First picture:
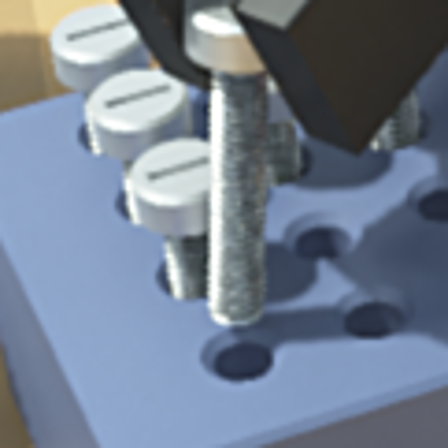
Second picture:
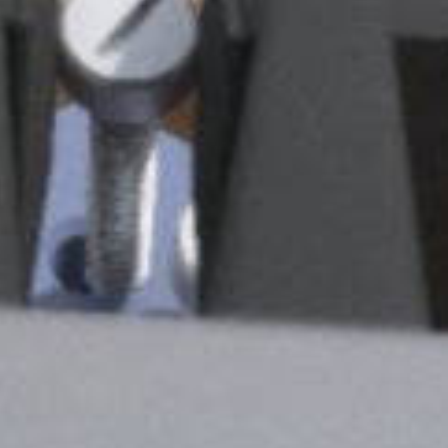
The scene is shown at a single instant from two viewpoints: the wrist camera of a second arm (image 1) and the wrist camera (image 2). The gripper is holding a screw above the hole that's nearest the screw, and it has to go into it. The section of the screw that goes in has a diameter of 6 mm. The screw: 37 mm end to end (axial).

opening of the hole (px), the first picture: [242, 353]
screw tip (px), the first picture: [236, 311]
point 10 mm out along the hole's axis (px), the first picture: [232, 280]
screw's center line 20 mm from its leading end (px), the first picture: [239, 151]
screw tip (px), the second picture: [115, 268]
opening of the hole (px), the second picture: [85, 255]
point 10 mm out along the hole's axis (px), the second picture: [92, 187]
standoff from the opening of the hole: 2.5 mm
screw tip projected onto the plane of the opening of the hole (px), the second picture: [113, 285]
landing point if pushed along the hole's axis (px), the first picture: [239, 328]

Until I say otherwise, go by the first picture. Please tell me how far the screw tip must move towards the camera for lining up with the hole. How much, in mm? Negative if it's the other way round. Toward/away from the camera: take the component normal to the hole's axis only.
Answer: 4.2

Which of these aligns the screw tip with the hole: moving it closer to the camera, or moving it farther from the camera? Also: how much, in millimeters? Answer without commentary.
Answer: 4.2 mm closer

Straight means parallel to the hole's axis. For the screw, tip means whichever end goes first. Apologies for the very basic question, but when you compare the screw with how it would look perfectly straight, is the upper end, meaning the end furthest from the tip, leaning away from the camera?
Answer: Yes

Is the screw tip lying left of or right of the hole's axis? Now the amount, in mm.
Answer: 0.0 mm
